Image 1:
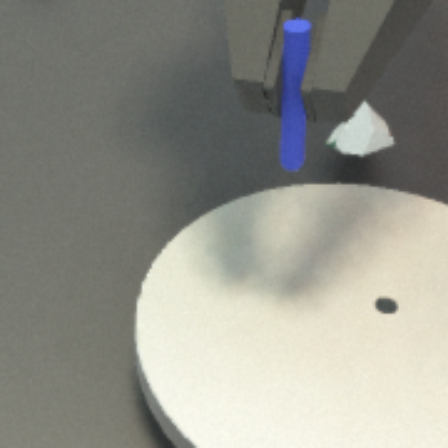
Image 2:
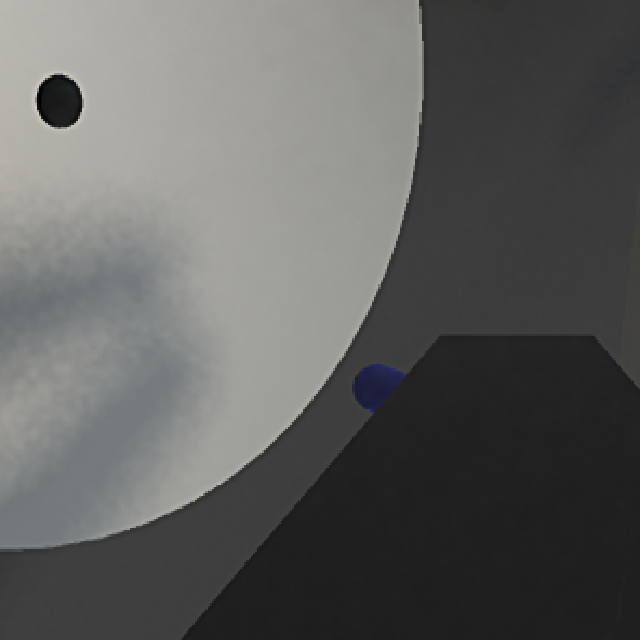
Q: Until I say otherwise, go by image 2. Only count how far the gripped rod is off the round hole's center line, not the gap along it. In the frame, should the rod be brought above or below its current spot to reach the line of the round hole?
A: Above

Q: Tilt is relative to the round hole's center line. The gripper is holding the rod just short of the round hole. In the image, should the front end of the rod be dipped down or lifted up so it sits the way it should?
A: down

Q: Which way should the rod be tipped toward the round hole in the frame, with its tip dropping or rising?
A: dropping

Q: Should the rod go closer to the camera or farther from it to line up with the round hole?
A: Closer

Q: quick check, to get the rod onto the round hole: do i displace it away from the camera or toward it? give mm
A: toward the camera, 15.8 mm
